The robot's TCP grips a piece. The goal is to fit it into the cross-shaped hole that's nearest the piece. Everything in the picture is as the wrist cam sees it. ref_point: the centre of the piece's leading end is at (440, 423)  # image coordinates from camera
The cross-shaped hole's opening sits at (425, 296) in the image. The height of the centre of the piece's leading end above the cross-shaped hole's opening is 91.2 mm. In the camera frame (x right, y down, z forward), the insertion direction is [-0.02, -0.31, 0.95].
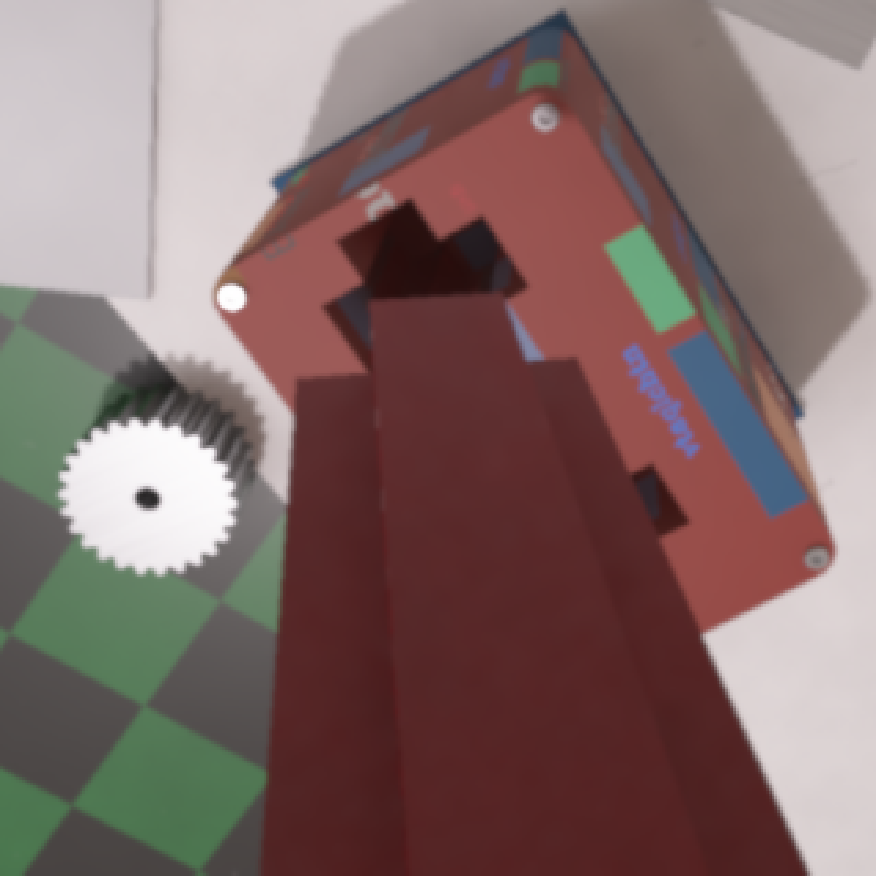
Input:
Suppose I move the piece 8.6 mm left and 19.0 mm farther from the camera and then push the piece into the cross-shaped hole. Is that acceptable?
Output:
Not yet. Tilt the piece's tail end 9 degrees left and 5 degrees farther from the camera, pivoting on its tip. Turn it 30 degrees counterclockwise, as seen from its tail end. Then make that move, and slide it straight in.
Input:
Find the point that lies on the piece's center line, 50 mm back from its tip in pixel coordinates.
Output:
(472, 604)
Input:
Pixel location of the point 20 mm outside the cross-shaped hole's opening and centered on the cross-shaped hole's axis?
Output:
(414, 333)
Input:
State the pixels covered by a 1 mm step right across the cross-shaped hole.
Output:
4.6
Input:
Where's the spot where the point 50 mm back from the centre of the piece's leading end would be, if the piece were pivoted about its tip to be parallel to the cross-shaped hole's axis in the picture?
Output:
(395, 623)
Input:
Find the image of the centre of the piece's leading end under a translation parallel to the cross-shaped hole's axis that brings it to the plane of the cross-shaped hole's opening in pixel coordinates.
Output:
(485, 228)
